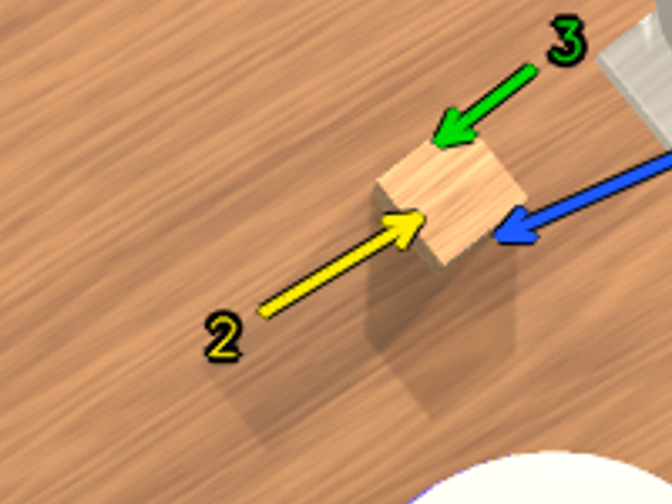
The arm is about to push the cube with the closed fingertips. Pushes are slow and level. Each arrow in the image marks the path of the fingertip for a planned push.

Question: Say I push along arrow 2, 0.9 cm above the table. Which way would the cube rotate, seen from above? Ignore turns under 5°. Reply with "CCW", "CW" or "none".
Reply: none
